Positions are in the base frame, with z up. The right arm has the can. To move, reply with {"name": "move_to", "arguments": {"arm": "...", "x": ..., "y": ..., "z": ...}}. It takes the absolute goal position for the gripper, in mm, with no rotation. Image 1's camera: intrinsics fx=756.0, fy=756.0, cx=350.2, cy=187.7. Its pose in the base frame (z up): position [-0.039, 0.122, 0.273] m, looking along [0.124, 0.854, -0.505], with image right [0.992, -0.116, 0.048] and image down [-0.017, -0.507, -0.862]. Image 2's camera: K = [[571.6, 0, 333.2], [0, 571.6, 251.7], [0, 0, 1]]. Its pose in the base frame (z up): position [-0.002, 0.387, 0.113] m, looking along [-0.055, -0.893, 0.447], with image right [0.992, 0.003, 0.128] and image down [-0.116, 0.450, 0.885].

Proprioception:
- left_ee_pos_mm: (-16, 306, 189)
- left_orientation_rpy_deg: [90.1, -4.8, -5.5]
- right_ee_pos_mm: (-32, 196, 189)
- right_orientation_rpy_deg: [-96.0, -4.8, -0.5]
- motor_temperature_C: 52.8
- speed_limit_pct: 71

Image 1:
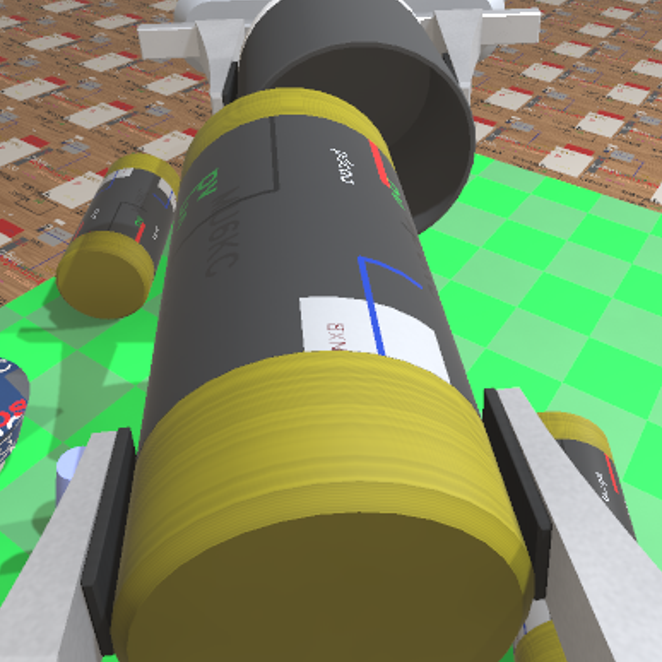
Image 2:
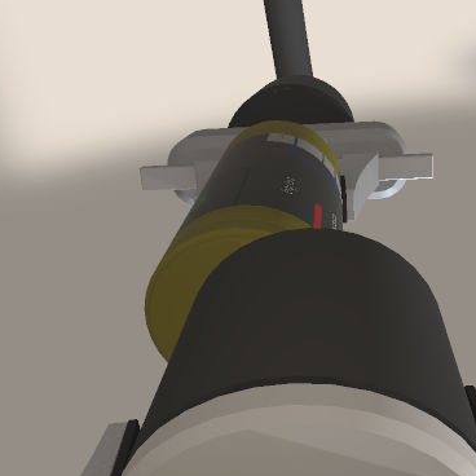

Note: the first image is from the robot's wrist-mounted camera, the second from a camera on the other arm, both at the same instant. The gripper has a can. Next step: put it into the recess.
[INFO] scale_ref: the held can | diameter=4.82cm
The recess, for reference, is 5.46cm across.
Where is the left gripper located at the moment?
(-16, 306, 189)
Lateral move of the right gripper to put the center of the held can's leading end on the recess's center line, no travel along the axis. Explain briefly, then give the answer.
Now at (-32, 196, 189)
Move by (17, 0, 3)
x: -32 + 17 = -15
y: 196 + 0 = 196
z: 189 + 3 = 192
Answer: {"name": "move_to", "arguments": {"arm": "right", "x": -15, "y": 196, "z": 192}}
